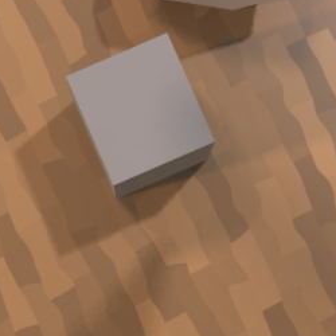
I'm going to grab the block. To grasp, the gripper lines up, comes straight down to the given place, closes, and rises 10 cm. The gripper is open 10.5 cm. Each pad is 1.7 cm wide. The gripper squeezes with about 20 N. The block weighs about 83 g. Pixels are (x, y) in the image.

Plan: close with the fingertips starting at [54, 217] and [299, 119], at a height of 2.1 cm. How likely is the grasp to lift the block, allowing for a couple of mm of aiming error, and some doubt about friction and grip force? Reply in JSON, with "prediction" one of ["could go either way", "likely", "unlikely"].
{"prediction": "likely"}
